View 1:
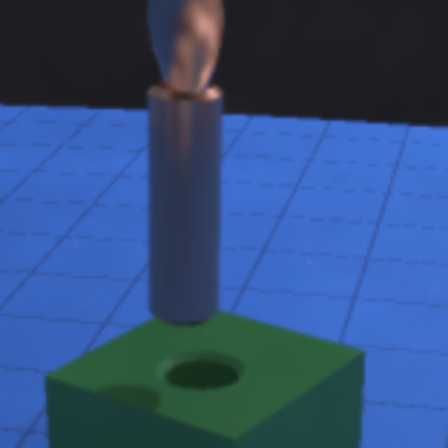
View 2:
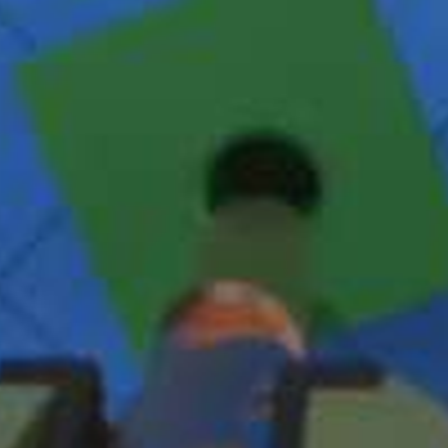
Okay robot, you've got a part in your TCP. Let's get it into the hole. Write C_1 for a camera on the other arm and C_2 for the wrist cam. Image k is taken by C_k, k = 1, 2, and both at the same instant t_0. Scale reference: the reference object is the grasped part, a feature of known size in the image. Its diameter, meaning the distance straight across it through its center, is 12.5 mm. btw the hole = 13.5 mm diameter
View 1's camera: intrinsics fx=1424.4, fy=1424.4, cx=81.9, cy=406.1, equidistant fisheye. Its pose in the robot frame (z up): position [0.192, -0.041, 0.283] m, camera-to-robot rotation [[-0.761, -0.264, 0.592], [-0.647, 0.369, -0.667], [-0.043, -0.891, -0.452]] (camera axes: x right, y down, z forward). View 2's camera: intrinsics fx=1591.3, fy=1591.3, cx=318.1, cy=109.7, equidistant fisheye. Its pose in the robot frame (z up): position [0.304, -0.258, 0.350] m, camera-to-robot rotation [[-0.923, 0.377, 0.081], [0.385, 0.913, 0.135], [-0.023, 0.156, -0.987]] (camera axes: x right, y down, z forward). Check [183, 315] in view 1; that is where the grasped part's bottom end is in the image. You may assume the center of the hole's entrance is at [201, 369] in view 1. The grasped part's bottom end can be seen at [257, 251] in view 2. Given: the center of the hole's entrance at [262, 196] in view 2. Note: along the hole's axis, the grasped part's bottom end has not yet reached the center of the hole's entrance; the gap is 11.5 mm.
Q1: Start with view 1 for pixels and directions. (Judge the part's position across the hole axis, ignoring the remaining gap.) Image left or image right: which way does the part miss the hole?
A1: Image left
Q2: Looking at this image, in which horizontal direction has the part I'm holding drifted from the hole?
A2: To the left.
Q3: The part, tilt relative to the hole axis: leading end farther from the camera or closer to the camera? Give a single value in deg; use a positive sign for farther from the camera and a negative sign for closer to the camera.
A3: -1
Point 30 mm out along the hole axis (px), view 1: [199, 211]
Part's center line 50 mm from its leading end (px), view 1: [185, 33]
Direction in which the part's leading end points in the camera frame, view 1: [0.02, 0.90, 0.44]
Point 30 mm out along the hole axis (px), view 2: [244, 261]
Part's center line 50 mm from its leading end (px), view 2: [215, 389]
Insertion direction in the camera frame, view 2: [0.02, -0.16, 0.99]
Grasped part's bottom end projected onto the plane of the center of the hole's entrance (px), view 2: [263, 226]
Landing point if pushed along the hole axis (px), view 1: [184, 374]
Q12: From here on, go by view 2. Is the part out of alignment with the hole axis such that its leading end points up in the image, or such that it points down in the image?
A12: Down
